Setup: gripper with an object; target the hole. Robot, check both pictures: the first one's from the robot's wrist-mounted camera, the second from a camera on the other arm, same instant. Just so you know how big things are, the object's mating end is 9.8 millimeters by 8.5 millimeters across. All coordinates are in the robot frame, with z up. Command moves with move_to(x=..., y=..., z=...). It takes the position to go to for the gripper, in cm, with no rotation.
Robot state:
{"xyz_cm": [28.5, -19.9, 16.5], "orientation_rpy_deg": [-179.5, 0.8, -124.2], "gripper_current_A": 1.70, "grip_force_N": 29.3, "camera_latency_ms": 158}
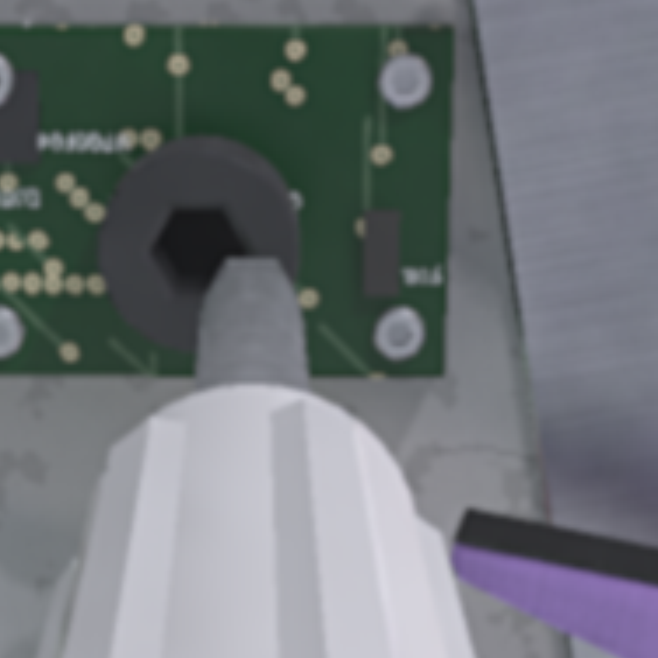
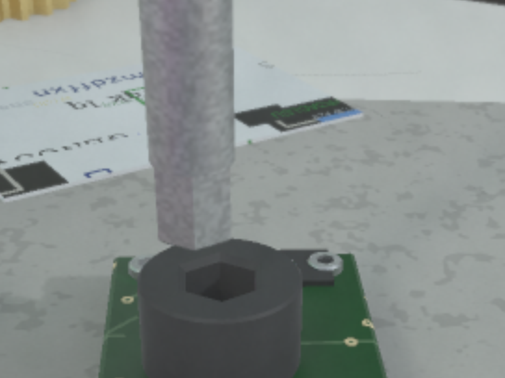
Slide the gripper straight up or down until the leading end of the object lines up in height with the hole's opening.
move_to(x=28.5, y=-19.9, z=15.6)
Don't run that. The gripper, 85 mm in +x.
move_to(x=37.0, y=-19.9, z=16.5)
